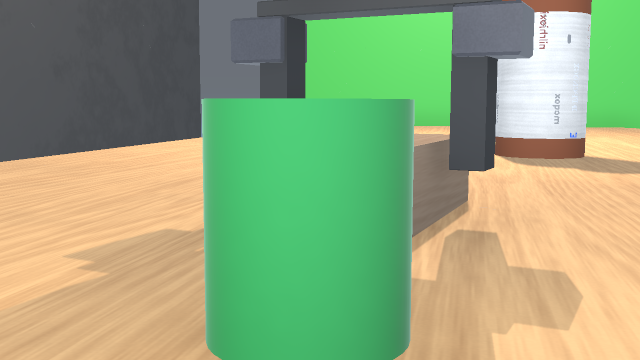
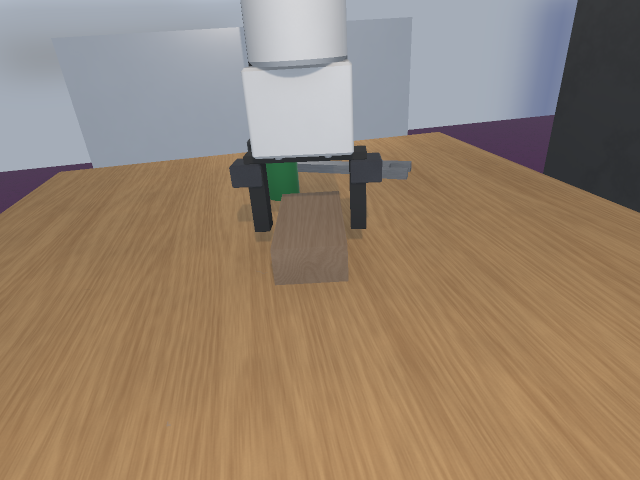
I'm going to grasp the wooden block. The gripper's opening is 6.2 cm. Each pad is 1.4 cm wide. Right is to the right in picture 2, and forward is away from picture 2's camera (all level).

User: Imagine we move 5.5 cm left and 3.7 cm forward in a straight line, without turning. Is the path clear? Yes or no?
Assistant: No
